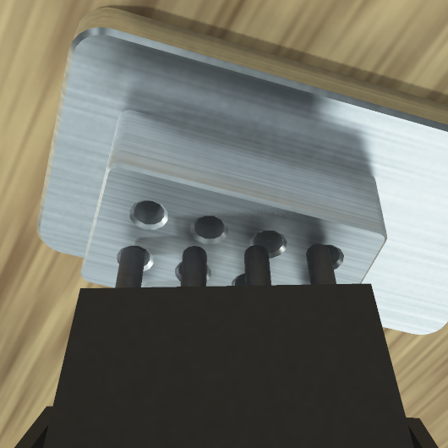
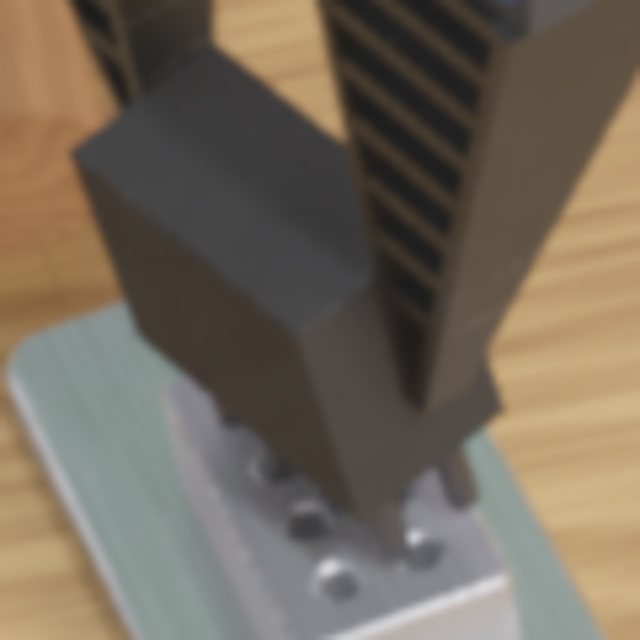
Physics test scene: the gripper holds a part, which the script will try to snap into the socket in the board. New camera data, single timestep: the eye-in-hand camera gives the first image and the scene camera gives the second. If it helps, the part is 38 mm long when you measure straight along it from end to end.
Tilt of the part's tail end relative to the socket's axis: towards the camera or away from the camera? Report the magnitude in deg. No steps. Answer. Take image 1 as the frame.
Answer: Towards, 5°
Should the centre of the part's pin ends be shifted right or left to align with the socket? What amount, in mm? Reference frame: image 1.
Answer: 0 mm
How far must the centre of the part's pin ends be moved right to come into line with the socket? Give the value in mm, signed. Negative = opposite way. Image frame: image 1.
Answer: 0
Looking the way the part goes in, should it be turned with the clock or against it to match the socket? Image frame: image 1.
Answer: With it
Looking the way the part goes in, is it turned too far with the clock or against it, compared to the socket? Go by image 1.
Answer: Against it
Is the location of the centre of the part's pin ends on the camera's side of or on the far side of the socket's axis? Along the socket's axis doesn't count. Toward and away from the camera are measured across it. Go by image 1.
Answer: Far side
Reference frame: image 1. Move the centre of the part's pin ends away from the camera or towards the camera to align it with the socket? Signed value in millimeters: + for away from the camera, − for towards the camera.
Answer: -2
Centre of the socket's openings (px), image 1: [229, 258]
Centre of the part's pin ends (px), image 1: [225, 279]
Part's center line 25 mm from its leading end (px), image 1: [228, 428]
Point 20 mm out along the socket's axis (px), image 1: [226, 378]
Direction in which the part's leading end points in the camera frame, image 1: [-0.01, -0.57, 0.82]
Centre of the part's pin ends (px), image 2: [348, 456]
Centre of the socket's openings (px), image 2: [332, 478]
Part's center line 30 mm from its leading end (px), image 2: [274, 241]
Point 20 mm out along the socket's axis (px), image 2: [304, 330]
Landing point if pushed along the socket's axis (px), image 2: [350, 471]
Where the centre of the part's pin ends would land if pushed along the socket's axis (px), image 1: [226, 268]
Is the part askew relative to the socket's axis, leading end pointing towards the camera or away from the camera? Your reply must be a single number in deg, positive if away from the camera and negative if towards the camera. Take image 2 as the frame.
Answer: 1
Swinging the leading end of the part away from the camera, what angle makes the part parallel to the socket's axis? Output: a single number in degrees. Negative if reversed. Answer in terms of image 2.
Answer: -1
